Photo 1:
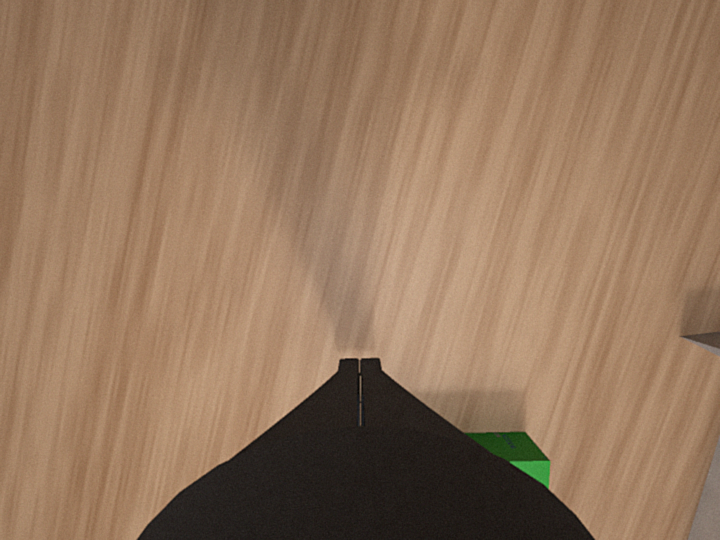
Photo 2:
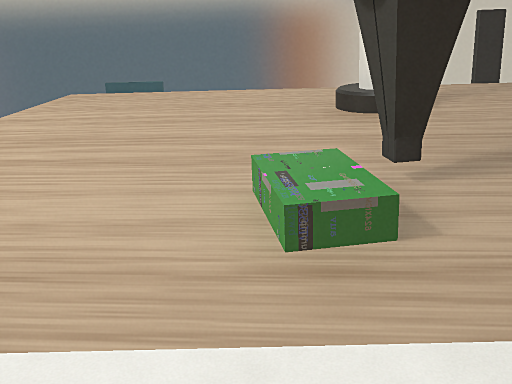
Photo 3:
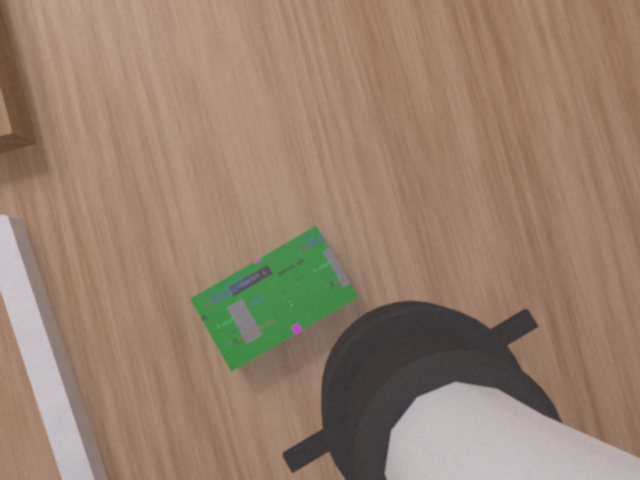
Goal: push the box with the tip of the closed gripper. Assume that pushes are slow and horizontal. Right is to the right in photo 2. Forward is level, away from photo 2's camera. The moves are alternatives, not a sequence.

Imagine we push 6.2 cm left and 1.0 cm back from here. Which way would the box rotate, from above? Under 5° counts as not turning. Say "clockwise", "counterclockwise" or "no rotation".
counterclockwise

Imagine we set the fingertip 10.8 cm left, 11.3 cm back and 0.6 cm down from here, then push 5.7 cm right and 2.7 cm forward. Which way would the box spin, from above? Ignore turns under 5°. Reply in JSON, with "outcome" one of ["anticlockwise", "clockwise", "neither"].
{"outcome": "anticlockwise"}

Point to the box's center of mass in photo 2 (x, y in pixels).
(315, 192)

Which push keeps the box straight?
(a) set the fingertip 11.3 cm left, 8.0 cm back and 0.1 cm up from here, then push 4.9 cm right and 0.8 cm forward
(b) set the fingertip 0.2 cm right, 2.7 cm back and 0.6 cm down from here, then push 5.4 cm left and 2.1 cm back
(b)

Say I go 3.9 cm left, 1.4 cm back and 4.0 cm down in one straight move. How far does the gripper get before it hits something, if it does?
About 1.9 cm

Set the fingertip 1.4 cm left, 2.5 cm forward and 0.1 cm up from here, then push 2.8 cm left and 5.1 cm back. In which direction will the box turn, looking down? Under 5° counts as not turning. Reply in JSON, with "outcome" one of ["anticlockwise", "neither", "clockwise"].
{"outcome": "anticlockwise"}

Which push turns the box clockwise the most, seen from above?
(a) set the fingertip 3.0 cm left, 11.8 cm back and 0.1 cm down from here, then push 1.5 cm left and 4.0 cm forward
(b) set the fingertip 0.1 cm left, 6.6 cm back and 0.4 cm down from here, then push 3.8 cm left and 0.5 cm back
(b)
